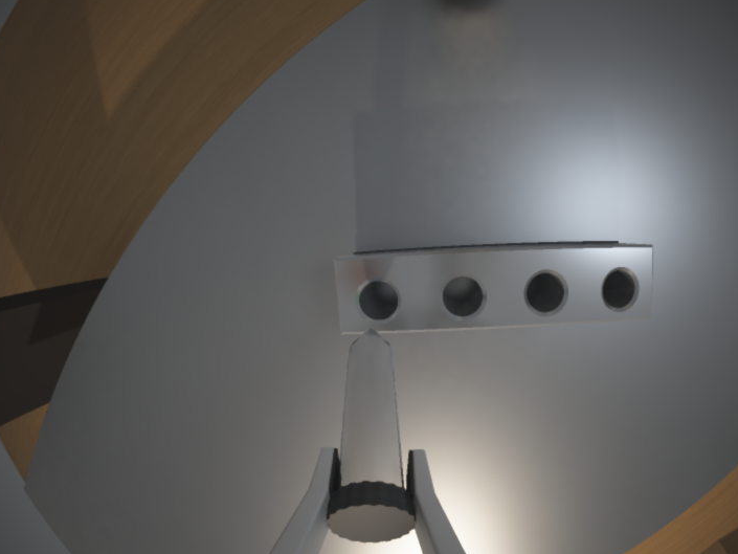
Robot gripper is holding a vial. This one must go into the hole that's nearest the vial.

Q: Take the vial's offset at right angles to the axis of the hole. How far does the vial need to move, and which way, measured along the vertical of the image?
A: 14.8 mm toward the top
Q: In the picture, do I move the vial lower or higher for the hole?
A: Move it higher in the picture.
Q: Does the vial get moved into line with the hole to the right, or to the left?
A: right
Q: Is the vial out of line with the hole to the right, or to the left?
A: left
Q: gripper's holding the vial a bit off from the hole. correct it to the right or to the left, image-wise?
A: to the right
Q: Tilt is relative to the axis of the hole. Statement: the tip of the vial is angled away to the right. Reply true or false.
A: false
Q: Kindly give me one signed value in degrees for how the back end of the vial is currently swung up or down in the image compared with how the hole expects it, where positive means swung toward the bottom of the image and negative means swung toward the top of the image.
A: +18°
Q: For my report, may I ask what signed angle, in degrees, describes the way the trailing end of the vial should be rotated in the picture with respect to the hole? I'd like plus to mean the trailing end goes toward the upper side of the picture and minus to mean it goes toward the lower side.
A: +18°
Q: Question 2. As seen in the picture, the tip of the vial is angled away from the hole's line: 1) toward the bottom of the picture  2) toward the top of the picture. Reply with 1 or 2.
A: 2
